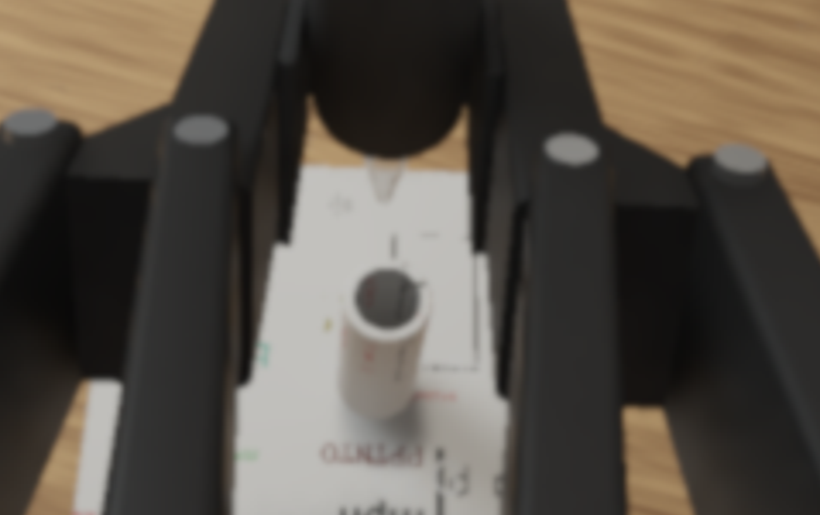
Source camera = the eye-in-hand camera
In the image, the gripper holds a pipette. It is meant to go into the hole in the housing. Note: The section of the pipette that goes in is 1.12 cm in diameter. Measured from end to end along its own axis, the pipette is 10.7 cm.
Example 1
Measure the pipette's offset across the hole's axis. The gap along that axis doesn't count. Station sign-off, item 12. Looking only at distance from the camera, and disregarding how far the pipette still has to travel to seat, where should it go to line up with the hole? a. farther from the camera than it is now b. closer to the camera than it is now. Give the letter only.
a

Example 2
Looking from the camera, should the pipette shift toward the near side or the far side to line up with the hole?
Far side

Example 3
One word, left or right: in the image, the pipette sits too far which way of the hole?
left

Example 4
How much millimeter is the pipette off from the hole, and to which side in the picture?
2.8 mm to the left

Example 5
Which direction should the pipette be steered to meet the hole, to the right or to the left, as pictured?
It should be steered to the right.

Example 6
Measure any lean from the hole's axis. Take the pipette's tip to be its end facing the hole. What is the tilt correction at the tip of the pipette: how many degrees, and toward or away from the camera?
3° toward the camera

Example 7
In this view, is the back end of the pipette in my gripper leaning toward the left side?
Yes

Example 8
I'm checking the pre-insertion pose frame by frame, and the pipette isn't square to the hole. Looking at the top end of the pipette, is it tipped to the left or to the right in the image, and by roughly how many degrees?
To the left, about 2°

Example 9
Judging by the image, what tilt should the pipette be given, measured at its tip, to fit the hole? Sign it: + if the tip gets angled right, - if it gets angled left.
-2°
